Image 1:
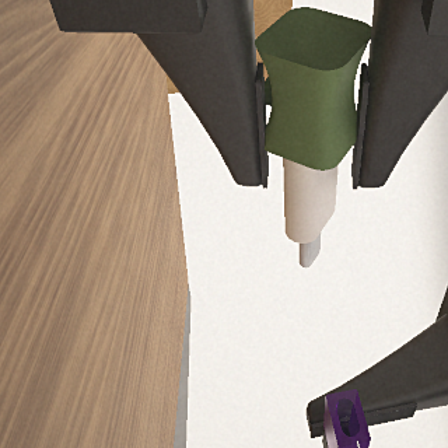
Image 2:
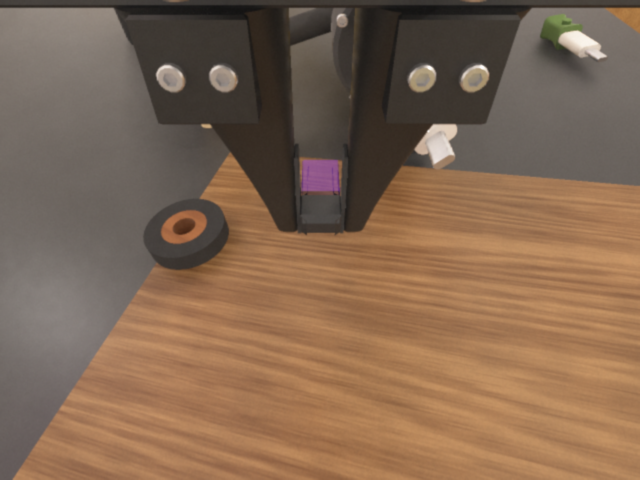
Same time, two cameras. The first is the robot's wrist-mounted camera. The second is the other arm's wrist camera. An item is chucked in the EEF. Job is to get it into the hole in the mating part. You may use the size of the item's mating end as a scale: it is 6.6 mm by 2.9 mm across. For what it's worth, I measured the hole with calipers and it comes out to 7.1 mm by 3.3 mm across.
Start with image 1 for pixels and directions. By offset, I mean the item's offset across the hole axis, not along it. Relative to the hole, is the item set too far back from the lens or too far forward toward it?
Too far back from the lens, 34 mm.
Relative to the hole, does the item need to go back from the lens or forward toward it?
Forward toward the lens, 34 mm.
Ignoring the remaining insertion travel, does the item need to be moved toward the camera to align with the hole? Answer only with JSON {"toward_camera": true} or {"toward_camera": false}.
{"toward_camera": true}
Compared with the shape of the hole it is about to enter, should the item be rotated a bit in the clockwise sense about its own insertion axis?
No
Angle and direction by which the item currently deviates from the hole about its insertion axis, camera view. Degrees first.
41° clockwise
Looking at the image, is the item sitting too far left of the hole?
Yes
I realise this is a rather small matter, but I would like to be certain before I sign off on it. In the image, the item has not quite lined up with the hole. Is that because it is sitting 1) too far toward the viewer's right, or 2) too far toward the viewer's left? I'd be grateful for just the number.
2
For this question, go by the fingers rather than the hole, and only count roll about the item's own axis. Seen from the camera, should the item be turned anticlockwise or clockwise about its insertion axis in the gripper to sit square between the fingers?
Anticlockwise
